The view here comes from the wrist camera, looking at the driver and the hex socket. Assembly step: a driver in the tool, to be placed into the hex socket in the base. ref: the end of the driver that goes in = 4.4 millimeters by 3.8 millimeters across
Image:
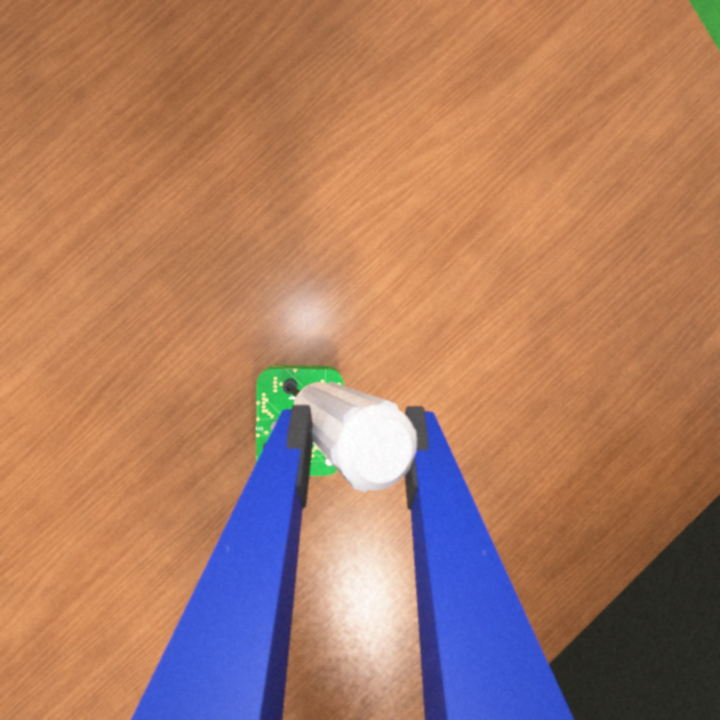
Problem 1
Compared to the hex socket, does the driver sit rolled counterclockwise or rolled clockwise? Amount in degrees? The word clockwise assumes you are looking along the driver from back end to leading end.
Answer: Can't tell exactly from this view: probably between 10° clockwise and 22° counterclockwise. A closer look or another angle would help.
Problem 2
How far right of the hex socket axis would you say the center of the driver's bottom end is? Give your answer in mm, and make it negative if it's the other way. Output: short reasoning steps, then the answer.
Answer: Leading end at (293, 390), hex socket at (289, 387)
Gap along the axis ≈ 9.4 mm
Pushed straight in, it lands at (293, 387)
Its miss has a component of 3.9 px right
Scale that way ≈ 1.71 px/mm
Offset = 3.9 / 1.71 = 2.3 mm
So: +2.3
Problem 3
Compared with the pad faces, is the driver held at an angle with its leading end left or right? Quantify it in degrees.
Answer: left, 20°
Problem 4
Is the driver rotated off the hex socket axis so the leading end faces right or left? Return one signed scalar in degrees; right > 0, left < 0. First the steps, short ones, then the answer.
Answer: Leading end at (293, 390)
50 mm back along its center line: (312, 403)
If it were straight, that would be at (287, 413)
The difference has a component of 24.9 px right
At about 2.31 px/mm, that's 24.9 / 2.31 = 10.8 mm
Its back end leans asin(10.8 / 50) = 12° that way, so its leading end points left
So: -12
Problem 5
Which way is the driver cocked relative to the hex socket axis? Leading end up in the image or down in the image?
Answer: down
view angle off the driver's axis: 12°
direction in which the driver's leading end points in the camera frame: [-0.34, -0.01, 0.94]
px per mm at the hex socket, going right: 1.7
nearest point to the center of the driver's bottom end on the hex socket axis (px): (289, 390)
